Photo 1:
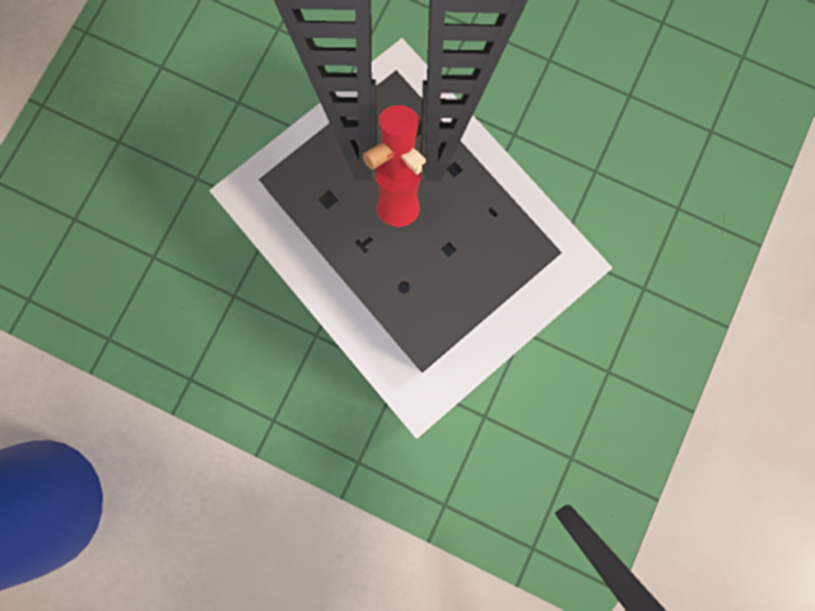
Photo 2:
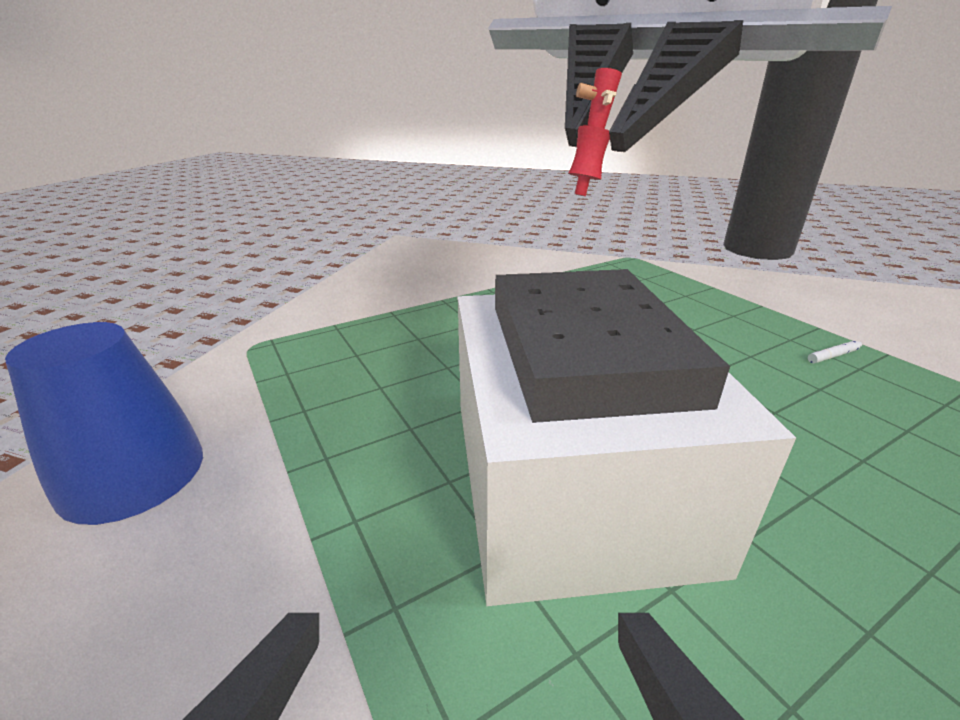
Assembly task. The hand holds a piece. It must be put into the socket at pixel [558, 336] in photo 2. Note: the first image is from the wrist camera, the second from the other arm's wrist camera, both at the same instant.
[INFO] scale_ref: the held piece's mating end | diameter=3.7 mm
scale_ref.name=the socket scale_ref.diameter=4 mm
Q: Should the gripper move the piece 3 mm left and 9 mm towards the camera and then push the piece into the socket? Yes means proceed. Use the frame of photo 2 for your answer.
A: No. Tilt the piece's top 8 degrees left and 16 degrees towards the camera, pivoting on its lower end. Then make that move, and slide it straight in.
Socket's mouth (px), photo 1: (403, 287)
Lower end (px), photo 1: (397, 221)
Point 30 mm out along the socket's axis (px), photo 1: (403, 269)
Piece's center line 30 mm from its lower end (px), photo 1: (398, 134)
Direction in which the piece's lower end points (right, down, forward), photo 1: [-0.02, 0.42, 0.91]
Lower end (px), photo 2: (580, 195)
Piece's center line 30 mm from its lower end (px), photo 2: (605, 87)
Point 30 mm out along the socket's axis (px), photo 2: (566, 249)
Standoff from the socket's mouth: 44 mm
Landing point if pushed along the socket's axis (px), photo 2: (567, 324)
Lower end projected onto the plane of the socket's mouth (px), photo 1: (400, 259)
